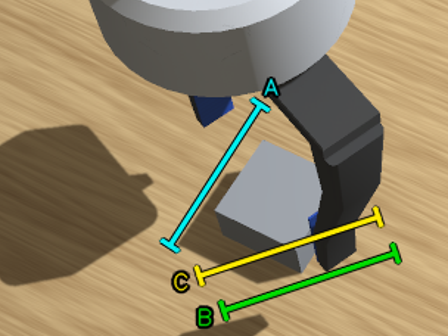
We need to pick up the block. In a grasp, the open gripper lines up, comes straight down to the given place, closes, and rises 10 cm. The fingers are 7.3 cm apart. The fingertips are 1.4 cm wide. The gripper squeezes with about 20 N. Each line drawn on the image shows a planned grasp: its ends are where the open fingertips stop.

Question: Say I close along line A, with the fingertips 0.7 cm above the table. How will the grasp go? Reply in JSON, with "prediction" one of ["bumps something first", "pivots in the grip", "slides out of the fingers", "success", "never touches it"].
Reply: {"prediction": "never touches it"}
